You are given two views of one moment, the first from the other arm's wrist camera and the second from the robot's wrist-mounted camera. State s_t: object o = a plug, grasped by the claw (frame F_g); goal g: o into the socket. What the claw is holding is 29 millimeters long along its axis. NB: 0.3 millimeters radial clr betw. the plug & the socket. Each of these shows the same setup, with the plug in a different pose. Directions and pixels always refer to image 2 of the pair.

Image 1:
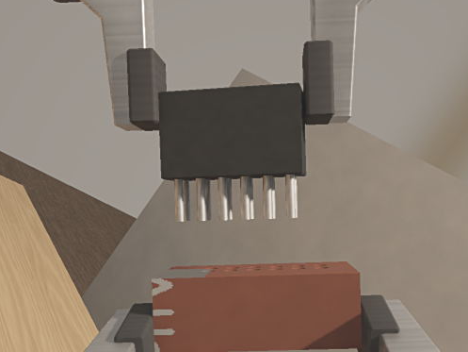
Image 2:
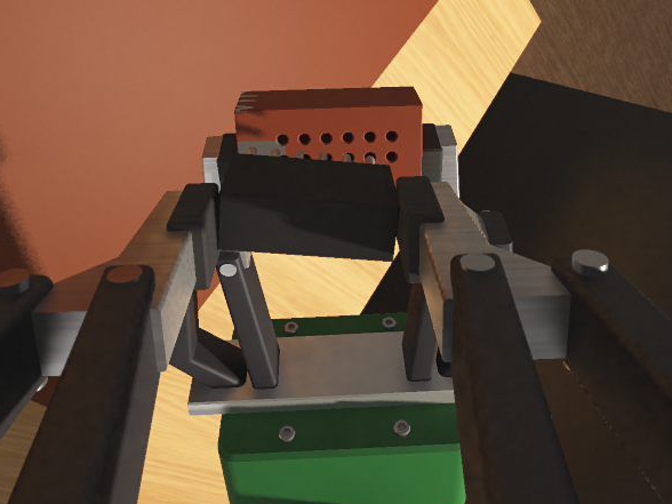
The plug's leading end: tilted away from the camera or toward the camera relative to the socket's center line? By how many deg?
0 degrees
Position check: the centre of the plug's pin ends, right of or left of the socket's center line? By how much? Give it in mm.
Left, 6.1 mm
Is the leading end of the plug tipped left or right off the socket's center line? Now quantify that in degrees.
0 degrees
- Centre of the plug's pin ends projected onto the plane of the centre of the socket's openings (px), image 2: [311, 148]
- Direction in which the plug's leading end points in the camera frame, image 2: [-0.02, -0.28, 0.96]

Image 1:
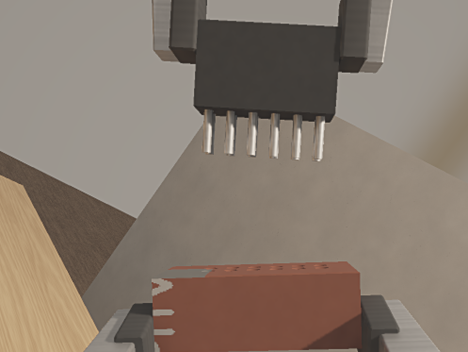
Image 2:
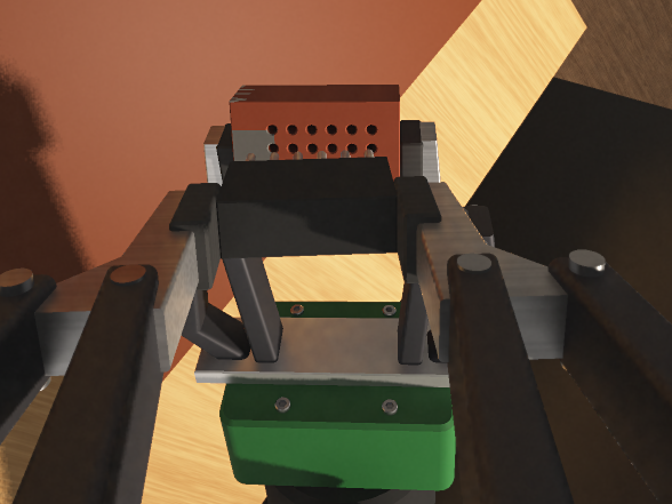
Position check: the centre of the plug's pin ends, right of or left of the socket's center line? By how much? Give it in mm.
Left, 0.8 mm
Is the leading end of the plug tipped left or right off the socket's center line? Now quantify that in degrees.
Left, 5 degrees
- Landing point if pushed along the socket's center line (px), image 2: [321, 128]
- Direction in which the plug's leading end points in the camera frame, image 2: [-0.02, -0.28, 0.96]

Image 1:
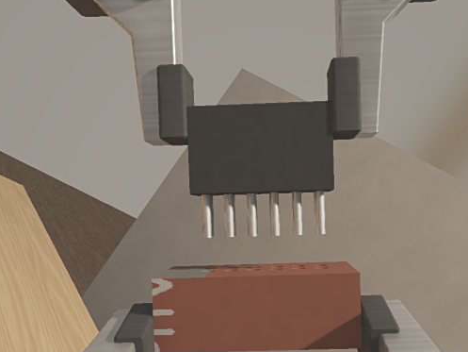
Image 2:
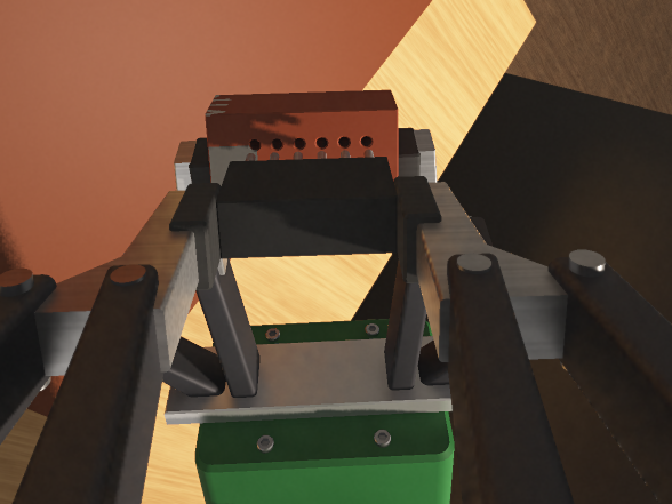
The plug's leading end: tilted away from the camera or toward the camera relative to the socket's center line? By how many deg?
0 degrees
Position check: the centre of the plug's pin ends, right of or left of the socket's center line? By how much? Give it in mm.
0.0 mm
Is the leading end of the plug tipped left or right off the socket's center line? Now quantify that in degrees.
0 degrees
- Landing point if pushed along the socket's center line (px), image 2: [310, 153]
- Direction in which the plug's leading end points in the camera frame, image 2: [-0.02, -0.28, 0.96]

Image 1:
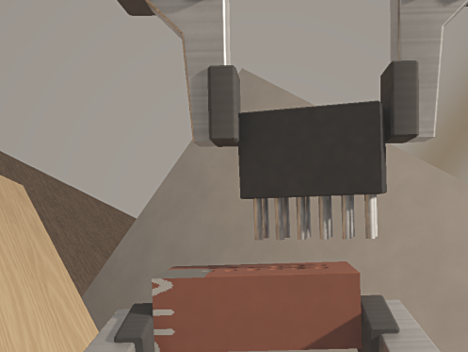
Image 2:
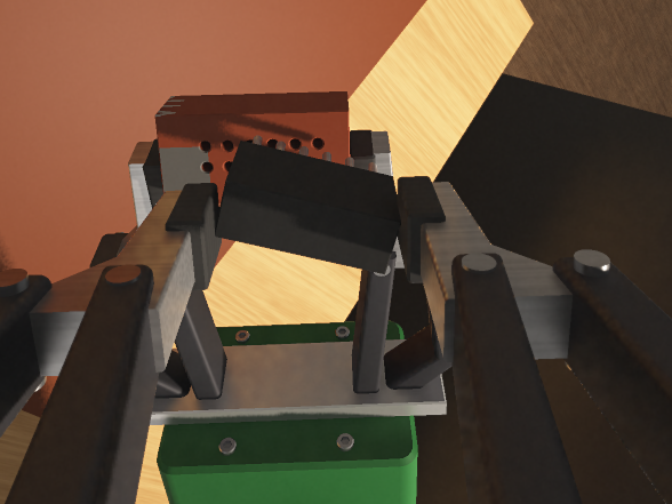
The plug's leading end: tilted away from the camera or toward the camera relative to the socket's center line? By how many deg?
Toward, 2 degrees
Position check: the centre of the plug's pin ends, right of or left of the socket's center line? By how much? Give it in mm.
Right, 11.4 mm
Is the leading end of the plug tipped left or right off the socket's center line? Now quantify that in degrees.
0 degrees
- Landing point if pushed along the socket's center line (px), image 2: [313, 153]
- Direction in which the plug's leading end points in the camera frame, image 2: [0.00, -0.31, 0.95]

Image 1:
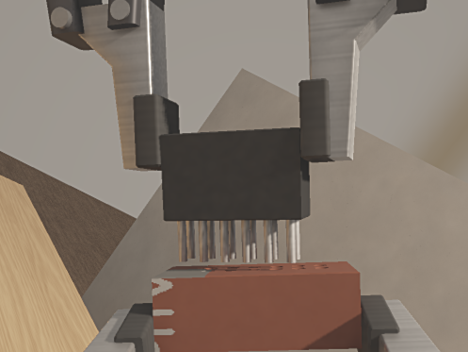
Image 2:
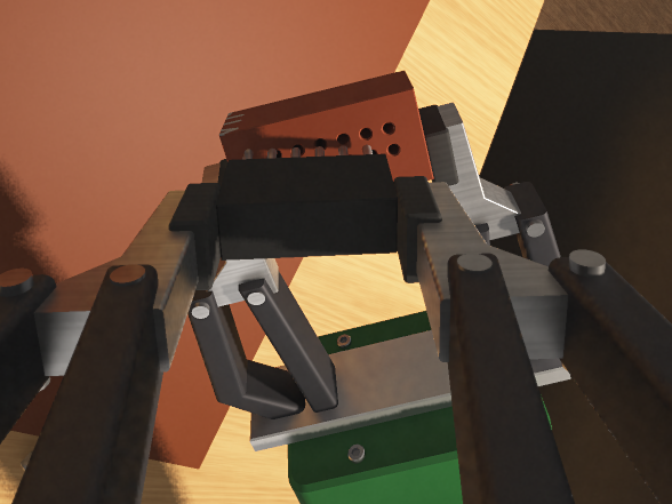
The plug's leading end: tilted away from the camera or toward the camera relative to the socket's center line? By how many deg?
Toward, 3 degrees
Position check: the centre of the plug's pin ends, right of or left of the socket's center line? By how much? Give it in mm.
Left, 5.7 mm
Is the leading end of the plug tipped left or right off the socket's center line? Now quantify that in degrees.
Left, 1 degree
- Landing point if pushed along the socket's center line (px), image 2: [308, 158]
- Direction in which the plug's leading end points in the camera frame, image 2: [-0.04, -0.33, 0.94]
